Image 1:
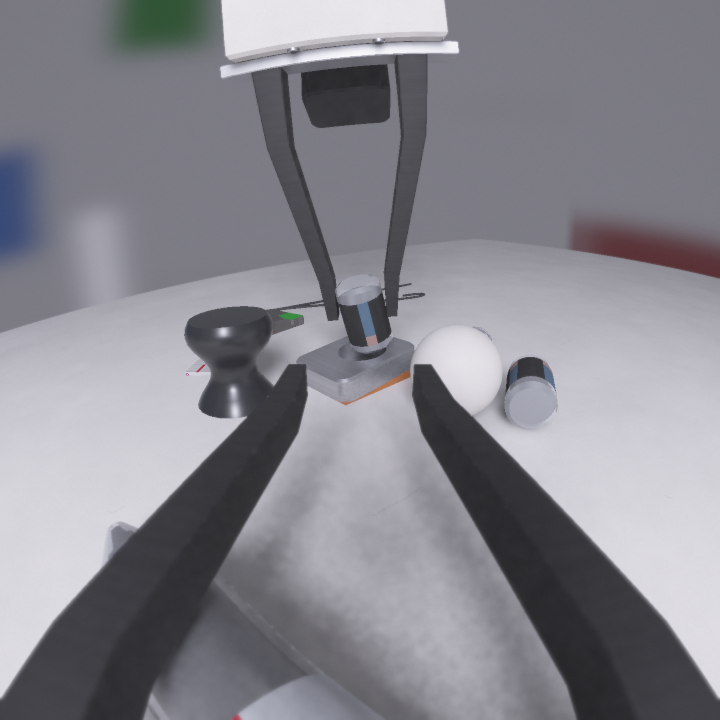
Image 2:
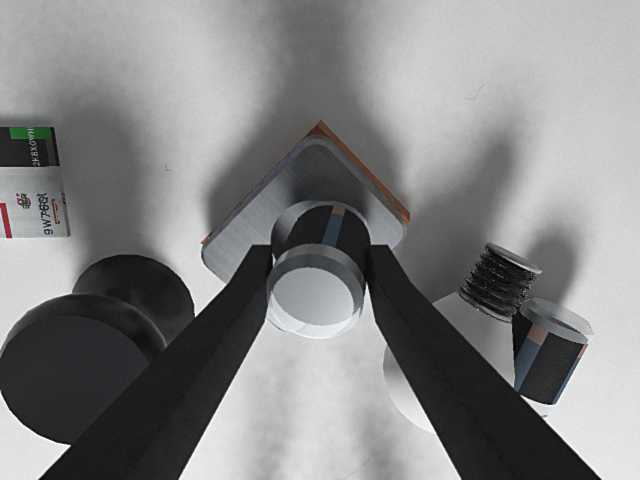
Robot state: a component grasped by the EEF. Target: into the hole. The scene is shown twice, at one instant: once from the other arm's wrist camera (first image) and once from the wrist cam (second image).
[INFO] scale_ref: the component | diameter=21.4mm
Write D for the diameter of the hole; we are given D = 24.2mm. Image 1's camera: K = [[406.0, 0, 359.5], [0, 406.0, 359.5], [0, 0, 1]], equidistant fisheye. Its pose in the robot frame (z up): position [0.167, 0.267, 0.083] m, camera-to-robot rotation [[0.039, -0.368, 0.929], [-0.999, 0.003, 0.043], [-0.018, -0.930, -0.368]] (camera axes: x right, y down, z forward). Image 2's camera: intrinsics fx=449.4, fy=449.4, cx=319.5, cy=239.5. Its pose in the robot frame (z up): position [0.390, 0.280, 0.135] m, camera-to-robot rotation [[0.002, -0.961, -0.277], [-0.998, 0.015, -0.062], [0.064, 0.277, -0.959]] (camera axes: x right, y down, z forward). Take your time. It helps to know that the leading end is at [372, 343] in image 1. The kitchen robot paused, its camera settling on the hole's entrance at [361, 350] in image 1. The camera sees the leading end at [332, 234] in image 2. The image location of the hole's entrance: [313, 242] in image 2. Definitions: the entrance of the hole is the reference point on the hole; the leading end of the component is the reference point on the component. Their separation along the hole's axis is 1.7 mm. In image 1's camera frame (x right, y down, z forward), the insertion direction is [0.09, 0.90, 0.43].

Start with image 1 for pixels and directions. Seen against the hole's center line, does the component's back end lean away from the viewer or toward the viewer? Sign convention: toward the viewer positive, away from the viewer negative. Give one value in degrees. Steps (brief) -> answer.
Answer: Leading end at [372, 343]
30 mm back along its center line: [357, 289]
If it were straight, that would be at [367, 285]
The difference has a component of 1.7 px toward the viewer
At about 0.56 px/mm, that's 1.7 / 0.56 = 3.0 mm
Its back end leans asin(3.0 / 30) = 6° that way, so its leading end points away from the viewer
Answer: +6

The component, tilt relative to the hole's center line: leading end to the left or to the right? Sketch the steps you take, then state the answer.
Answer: Leading end at [372, 343]
30 mm back along its center line: [357, 289]
If it were straight, that would be at [367, 285]
The difference has a component of 9.5 px to the left
At about 2.14 px/mm, that's 9.5 / 2.14 = 4.4 mm
Its back end leans asin(4.4 / 30) = 8° that way, so its leading end points to the right
Answer: Right

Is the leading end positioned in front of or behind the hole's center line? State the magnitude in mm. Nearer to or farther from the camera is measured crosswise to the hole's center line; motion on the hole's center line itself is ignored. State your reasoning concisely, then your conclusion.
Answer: Image 1: leading end at [372, 343], hole at [361, 350]
Image 2: leading end at [332, 234], hole at [313, 242]
Let g be the gap along the axis, d the offset away from image 1's camera, and s the offset to the right in image 1
s ≈ 5.5 mm
In image 1 it looks 2.6 mm out along the axis: 0.91 g + 0.41 d - 0.01 s = 2.6
In image 2 it looks -2.4 mm out along the axis: 0.35 g - 0.93 d - 0.11 s = -2.4
Solving: g = 1.8 mm, d = 2.6 mm
Answer: 2.6 mm behind

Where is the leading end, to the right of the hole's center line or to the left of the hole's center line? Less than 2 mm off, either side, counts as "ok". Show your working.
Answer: Leading end at [372, 343], hole at [361, 350]
Gap along the axis ≈ 1.7 mm
Pushed straight in, it lands at [372, 346]
Its miss has a component of 11.1 px to the right
Scale that way ≈ 2.02 px/mm
Offset = 11.1 / 2.02 = 5.5 mm
Answer: Right
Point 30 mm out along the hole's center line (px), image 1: [355, 291]
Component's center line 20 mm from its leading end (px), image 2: [321, 270]
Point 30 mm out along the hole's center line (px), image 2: [310, 290]
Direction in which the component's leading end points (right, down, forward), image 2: [0.15, -0.44, 0.88]
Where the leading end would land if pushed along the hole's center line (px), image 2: [332, 232]

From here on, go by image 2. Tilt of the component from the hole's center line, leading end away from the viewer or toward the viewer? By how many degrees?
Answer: 6 degrees toward
